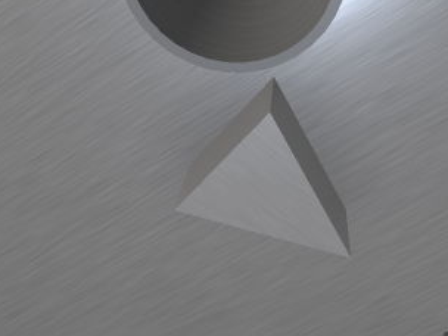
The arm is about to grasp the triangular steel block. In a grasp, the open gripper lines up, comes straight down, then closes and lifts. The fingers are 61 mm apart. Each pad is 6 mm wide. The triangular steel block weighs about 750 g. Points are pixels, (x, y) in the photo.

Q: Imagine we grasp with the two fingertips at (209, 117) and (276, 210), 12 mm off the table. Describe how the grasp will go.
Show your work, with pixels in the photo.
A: Way in: a finger hits the triangular steel block at (286, 240).
Answer: A finger hits the triangular steel block on the way in.
